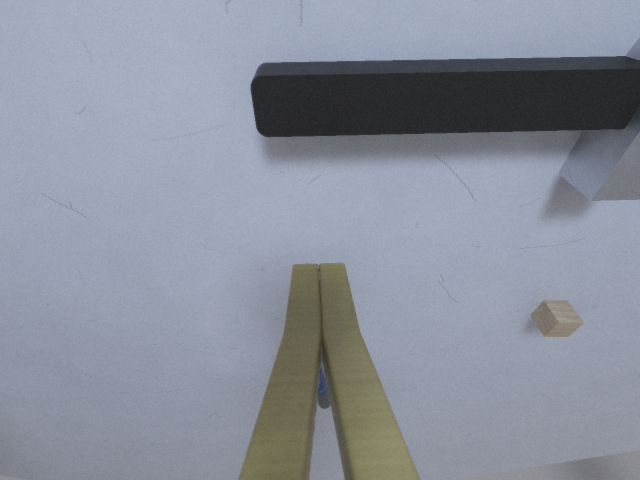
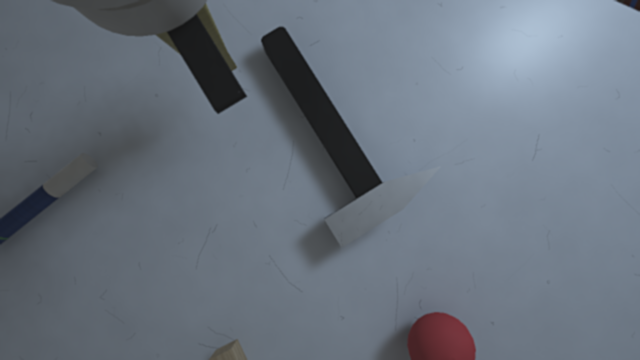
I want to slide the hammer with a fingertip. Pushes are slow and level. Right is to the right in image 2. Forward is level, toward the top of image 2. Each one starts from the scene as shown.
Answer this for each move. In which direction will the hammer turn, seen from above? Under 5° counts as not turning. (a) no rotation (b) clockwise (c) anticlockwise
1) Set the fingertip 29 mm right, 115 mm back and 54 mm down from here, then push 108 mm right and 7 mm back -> c
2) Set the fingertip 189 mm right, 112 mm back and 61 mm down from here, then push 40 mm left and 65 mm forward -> c
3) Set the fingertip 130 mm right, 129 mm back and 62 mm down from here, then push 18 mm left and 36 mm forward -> a
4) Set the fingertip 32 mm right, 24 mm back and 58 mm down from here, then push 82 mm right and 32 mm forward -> b
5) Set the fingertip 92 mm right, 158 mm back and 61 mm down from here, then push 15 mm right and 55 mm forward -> b
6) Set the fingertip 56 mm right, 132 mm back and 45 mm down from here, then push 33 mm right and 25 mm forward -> a
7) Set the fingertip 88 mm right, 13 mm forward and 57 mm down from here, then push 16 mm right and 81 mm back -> c
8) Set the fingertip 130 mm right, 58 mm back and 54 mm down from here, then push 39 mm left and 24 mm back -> c
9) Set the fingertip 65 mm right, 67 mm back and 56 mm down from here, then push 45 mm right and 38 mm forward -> b
